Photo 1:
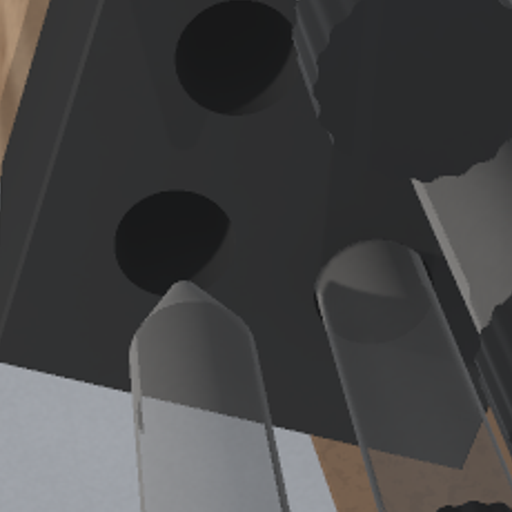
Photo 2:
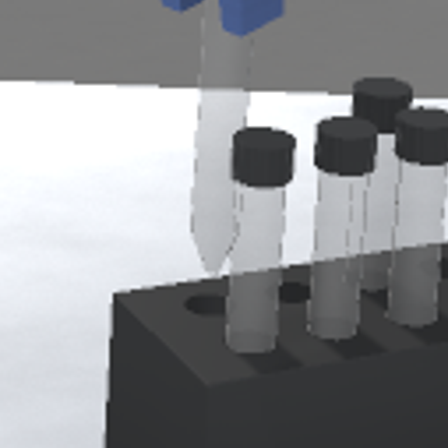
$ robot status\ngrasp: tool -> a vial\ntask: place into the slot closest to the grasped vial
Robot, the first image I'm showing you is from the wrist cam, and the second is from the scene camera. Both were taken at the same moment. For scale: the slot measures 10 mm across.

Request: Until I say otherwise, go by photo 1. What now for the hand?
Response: It's lined up and straight, so slide it straight in.
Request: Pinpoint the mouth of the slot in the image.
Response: (174, 244)
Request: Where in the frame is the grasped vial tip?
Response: (184, 293)
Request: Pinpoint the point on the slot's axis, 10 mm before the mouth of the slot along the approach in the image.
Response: (184, 311)
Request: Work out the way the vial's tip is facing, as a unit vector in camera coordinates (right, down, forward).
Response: [0.00, -0.32, 0.95]
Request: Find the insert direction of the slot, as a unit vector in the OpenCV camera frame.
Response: [0.00, -0.33, 0.94]
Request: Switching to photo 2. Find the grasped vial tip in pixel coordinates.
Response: (212, 271)
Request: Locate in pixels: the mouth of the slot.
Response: (210, 305)
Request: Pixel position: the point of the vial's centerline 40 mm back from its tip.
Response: (225, 74)
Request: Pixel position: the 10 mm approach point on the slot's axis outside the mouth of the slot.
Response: (213, 256)
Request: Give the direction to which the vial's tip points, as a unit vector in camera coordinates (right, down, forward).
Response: [-0.08, 0.97, 0.24]
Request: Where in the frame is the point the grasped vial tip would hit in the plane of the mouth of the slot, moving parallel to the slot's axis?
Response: (209, 305)
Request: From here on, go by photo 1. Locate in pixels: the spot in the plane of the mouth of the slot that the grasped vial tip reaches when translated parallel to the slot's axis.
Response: (177, 246)
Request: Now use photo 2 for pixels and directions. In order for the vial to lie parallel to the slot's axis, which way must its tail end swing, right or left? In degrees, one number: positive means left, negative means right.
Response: 0
